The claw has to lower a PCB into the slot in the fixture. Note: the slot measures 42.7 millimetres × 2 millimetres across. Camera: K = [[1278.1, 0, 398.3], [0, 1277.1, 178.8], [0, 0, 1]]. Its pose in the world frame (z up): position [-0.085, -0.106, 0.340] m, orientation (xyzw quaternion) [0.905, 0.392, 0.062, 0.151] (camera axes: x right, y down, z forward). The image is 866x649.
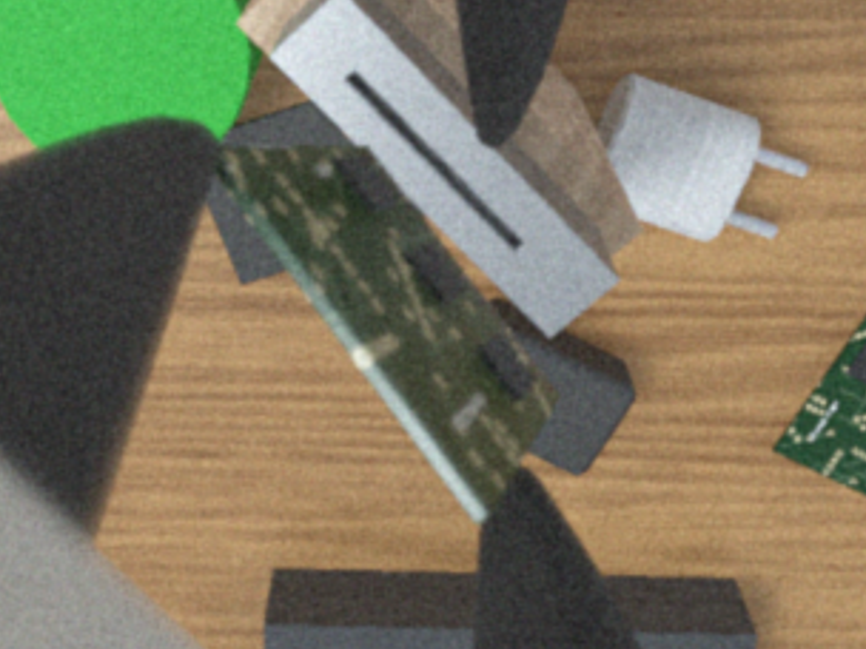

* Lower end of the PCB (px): x=458, y=272
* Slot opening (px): x=436, y=164
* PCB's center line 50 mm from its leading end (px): x=356, y=324
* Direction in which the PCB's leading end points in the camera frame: [0.24, -0.03, 0.97]
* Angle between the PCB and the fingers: 21.6°
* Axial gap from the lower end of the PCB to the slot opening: 50 mm
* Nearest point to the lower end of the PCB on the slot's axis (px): x=445, y=281
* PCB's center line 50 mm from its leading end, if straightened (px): x=478, y=474
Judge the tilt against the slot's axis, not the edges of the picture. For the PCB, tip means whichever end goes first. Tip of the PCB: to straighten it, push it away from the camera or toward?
Toward
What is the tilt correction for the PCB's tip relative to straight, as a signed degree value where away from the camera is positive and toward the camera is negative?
-18.1°
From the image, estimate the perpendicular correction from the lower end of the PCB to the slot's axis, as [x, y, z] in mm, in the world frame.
[-0.3, -2.2, 0.0]
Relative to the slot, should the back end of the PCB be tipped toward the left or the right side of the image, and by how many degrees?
Toward the right side, 12.0 degrees
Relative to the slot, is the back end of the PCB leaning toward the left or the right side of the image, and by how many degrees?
Toward the left side, 12.0 degrees
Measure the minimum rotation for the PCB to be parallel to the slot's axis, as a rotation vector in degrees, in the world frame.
[1, 22, 0]
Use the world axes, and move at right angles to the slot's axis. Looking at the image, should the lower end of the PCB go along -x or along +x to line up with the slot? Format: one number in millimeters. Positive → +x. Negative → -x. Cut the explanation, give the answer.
0
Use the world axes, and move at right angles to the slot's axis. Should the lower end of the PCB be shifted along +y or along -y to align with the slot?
-y
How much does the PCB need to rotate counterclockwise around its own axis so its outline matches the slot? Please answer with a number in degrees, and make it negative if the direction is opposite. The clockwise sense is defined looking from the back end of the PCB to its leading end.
2.6
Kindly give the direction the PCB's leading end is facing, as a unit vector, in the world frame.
[0.37, -0.02, -0.93]
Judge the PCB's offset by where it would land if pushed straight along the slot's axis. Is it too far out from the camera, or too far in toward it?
Too far in toward the camera, 1 mm.
